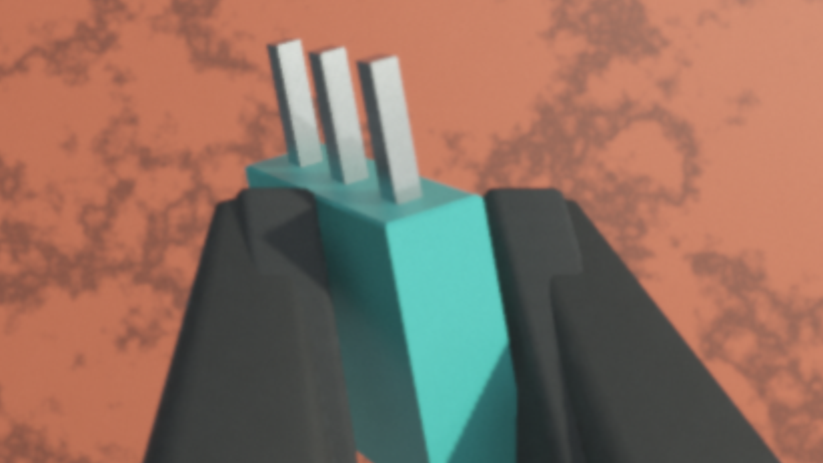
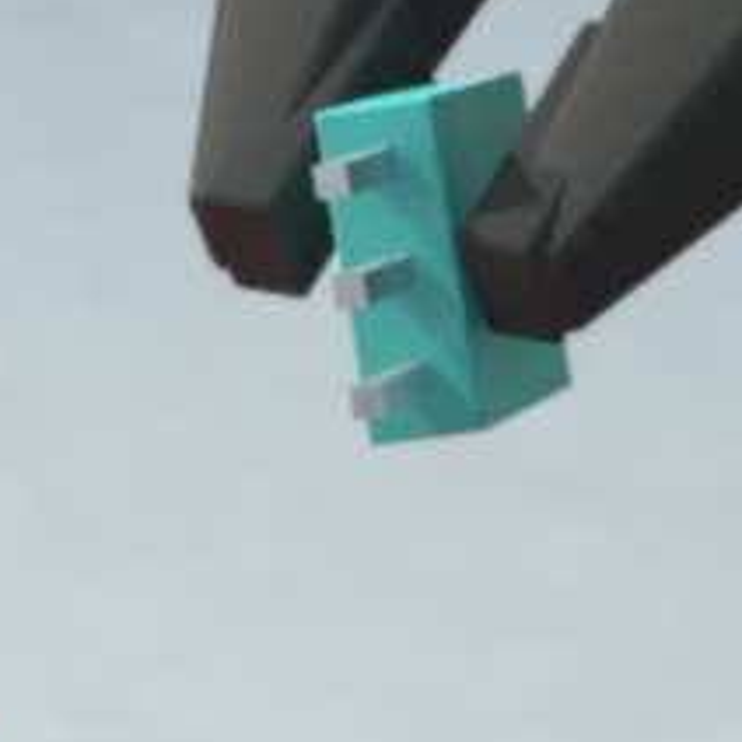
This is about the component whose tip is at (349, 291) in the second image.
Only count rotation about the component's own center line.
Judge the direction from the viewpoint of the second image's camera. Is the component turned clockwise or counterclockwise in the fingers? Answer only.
Counterclockwise
